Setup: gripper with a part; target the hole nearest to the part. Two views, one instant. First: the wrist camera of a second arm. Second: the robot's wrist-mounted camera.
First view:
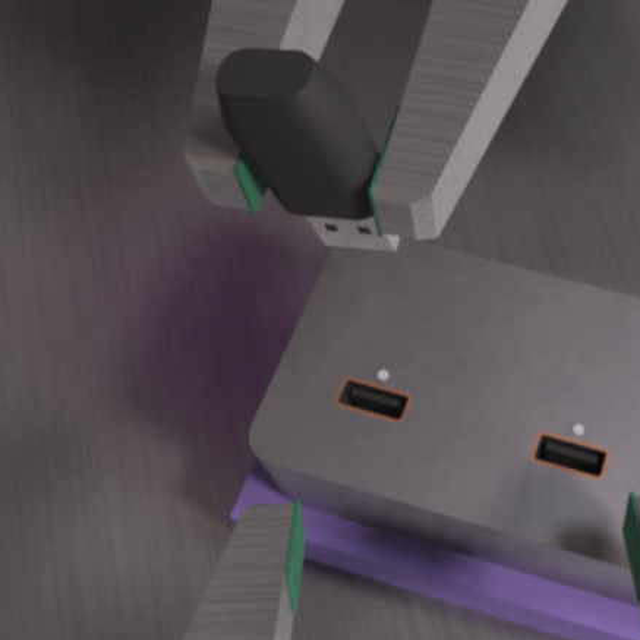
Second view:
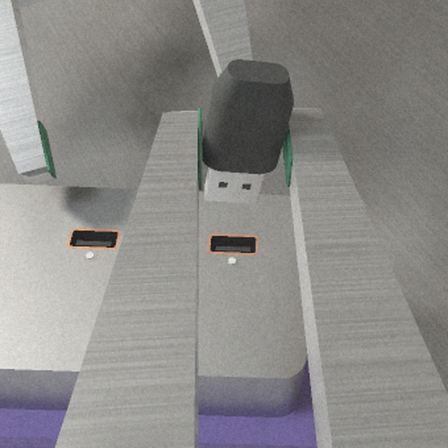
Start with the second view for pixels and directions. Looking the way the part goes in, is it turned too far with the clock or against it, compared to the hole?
Against it

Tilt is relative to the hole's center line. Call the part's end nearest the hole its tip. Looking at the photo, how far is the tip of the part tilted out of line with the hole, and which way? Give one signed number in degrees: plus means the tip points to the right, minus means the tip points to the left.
-8.6°

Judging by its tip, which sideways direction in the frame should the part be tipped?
Right

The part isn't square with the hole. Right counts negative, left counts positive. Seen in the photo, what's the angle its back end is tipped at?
-8.6°

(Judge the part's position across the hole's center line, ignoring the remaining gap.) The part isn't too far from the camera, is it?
No, it isn't.

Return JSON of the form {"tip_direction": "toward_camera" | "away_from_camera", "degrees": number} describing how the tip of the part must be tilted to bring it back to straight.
{"tip_direction": "away_from_camera", "degrees": 5.5}

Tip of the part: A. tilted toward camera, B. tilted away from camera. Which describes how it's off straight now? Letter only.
A

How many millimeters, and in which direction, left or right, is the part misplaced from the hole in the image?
1 mm, left

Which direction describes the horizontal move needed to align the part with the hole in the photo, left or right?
Right
